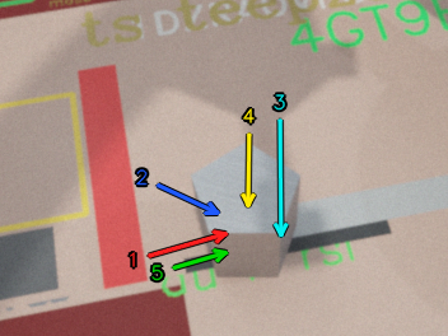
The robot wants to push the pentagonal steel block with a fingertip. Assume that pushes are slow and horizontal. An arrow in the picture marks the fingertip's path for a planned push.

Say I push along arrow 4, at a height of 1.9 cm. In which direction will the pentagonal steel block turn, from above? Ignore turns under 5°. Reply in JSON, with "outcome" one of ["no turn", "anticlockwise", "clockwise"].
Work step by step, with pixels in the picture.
The push goes from (249, 134) to (248, 205).
In the picture, it goes mostly down.
The center of mass is at (246, 216). Projected to the push's height, it's at (247, 220).
The push's line passes through the center of mass.
Pushing down, through the center of mass, slides it with almost no turn.
Answer: {"outcome": "no turn"}
